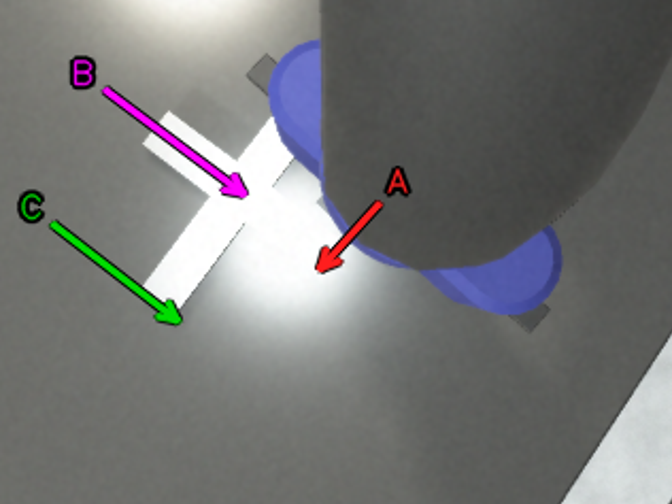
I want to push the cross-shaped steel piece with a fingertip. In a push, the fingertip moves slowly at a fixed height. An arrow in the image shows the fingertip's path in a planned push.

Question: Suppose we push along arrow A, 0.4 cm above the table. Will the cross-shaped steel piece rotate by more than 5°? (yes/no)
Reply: yes
